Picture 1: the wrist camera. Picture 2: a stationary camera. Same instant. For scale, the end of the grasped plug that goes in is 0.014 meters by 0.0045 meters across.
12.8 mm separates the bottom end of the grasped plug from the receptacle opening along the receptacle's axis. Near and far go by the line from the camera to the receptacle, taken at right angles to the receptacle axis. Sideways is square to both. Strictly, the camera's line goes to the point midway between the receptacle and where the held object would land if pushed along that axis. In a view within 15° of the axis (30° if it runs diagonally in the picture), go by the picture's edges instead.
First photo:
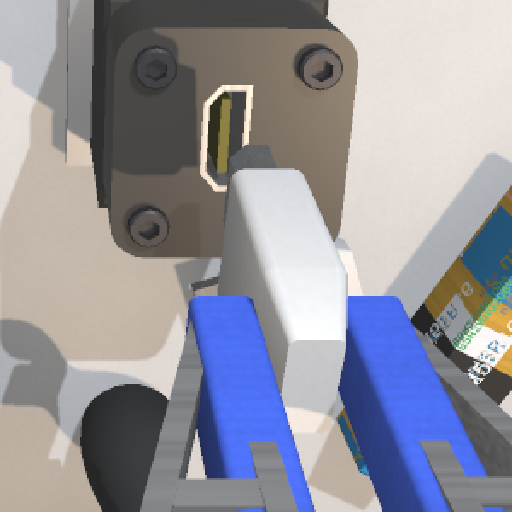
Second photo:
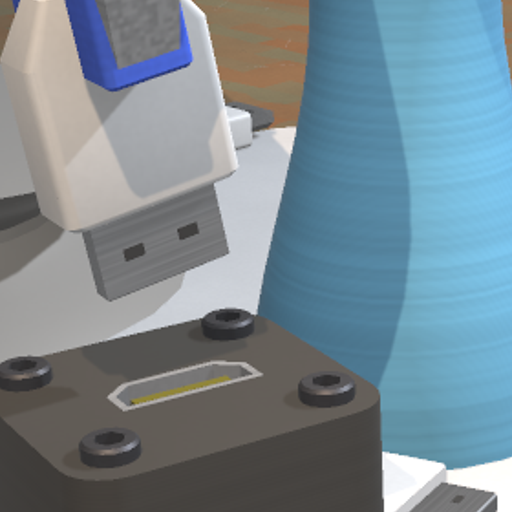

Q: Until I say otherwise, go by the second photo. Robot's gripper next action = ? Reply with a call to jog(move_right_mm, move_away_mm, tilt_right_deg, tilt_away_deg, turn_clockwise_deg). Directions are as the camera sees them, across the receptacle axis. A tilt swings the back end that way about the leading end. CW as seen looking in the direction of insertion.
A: jog(1.3, 0.5, 9, 4, 0)

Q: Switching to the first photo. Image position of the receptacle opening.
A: [225, 138]

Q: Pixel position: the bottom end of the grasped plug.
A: [243, 189]

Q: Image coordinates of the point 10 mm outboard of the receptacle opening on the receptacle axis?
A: [240, 169]

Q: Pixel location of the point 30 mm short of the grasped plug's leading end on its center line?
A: [304, 370]

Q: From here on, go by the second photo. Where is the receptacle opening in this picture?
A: [181, 382]

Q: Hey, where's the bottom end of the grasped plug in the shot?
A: [161, 272]

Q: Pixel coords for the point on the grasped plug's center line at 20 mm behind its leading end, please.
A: [117, 94]

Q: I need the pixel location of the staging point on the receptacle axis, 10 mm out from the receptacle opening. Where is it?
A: [175, 295]

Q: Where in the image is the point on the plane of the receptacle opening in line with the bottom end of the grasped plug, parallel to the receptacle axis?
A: [168, 385]

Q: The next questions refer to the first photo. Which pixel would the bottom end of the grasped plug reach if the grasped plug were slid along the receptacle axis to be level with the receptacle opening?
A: [224, 148]
